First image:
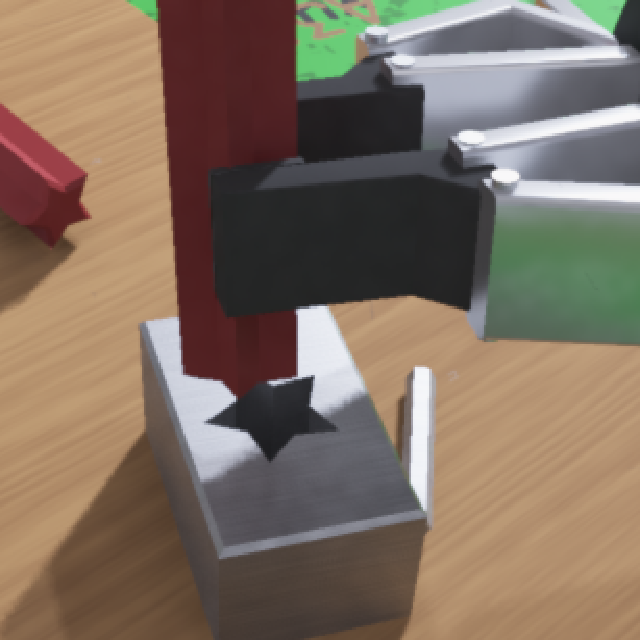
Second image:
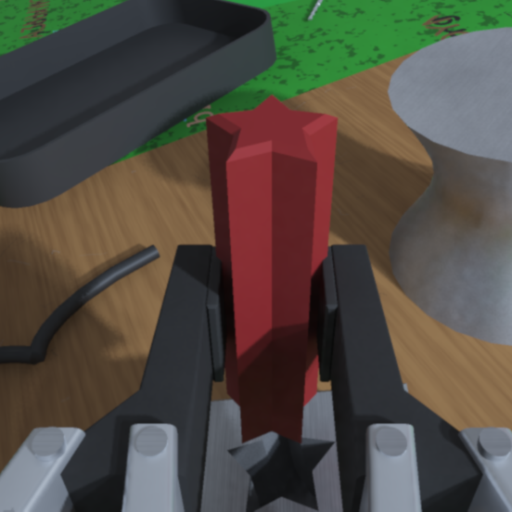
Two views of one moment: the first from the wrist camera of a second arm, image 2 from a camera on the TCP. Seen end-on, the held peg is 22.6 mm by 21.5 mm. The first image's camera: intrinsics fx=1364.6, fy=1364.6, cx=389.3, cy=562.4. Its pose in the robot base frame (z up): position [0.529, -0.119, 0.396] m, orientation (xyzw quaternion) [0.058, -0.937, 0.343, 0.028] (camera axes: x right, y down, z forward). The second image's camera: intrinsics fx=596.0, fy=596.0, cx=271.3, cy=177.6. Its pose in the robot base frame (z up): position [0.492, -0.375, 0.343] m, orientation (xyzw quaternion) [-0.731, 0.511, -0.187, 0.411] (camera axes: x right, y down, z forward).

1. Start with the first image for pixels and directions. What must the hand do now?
Swing the held peg's upper end 2 deg to the right and 8 deg nearer to the camera, pivoting on its tip. Shift the held peg 6.5 mm to the right and 2.3 mm further from the camera. Then push it straight in.
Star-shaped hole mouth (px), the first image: [272, 411]
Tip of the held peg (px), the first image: [241, 370]
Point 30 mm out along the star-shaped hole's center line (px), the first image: [276, 298]
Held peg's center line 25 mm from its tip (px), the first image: [237, 259]
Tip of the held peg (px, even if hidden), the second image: [271, 409]
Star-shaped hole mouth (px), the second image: [281, 463]
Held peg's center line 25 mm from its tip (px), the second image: [271, 345]
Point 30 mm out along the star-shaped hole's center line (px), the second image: [262, 394]
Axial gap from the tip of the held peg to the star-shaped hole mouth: 13.1 mm
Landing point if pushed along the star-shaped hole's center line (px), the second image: [279, 437]
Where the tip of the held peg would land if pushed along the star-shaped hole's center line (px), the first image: [240, 418]
